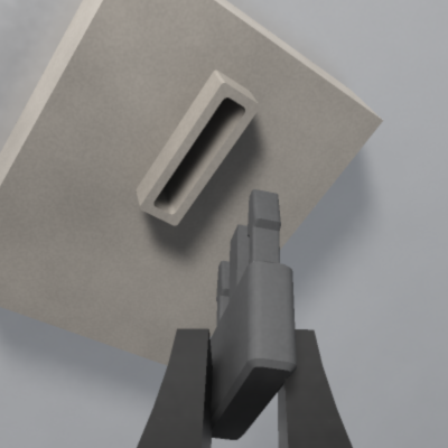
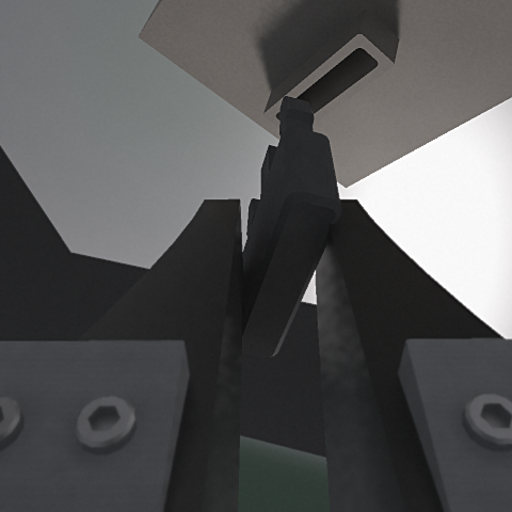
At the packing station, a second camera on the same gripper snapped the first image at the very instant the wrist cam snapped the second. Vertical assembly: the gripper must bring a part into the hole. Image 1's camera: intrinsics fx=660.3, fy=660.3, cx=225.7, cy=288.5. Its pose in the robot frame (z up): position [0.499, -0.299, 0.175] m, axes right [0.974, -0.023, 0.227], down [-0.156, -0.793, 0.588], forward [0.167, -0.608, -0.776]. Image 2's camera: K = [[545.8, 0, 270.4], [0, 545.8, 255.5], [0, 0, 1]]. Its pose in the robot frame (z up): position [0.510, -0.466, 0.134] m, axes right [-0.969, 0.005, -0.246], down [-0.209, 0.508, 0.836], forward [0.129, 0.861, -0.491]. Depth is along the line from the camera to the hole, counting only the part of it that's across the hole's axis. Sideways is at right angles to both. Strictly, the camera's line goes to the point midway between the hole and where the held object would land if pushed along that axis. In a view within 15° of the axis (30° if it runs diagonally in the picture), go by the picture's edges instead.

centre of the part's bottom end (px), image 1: (246, 233)
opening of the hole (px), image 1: (198, 158)
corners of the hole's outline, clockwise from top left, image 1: (225, 95), (247, 109), (173, 215), (151, 205)
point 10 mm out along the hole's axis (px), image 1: (206, 177)
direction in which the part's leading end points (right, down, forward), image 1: [0.02, -0.84, 0.55]
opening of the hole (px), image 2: (322, 92)
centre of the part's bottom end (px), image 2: (276, 159)
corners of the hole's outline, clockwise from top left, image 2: (273, 116), (360, 45), (380, 64), (292, 130)
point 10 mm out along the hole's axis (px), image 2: (314, 121)
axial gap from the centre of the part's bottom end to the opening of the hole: 28 mm
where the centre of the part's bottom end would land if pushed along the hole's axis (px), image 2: (304, 72)
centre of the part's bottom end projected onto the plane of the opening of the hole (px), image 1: (218, 175)
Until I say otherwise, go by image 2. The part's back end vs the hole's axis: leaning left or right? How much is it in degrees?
11° right
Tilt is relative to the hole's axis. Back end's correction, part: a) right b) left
b
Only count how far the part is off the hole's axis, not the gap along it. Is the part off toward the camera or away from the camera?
toward the camera
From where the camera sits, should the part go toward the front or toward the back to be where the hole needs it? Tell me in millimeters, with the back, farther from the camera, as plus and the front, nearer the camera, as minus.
+4 mm
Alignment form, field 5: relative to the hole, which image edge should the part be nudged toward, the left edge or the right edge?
Right edge
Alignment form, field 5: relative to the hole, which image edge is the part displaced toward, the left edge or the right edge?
Left edge
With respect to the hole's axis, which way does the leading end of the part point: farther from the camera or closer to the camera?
farther
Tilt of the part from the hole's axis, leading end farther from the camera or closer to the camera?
farther
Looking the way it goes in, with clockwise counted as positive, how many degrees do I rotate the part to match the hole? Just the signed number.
+23
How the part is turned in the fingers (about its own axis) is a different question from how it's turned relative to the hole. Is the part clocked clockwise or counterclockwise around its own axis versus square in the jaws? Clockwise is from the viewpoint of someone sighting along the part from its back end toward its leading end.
clockwise
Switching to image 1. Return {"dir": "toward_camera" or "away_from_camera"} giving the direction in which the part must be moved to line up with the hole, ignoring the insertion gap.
{"dir": "toward_camera"}
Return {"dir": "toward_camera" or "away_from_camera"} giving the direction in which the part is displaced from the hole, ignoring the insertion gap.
{"dir": "away_from_camera"}
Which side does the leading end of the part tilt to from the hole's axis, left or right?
right
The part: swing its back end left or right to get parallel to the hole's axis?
right
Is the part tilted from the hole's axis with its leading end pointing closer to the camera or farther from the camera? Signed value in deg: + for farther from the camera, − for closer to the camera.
-14
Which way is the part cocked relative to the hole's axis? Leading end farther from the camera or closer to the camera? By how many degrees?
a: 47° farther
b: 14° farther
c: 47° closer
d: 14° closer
d
